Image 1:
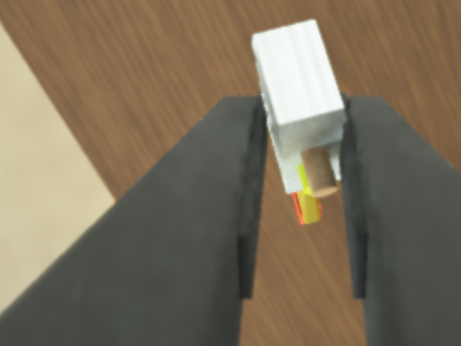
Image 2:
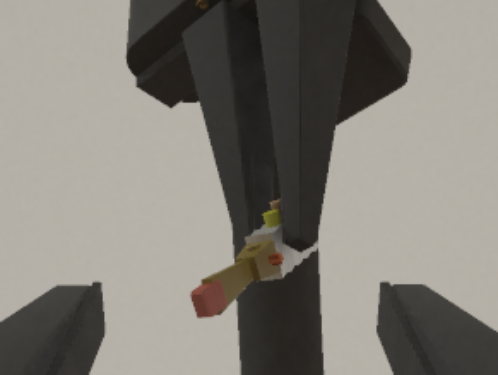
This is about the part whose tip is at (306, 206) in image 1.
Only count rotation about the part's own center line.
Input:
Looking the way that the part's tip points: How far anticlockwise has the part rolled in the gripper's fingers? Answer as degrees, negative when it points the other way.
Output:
15
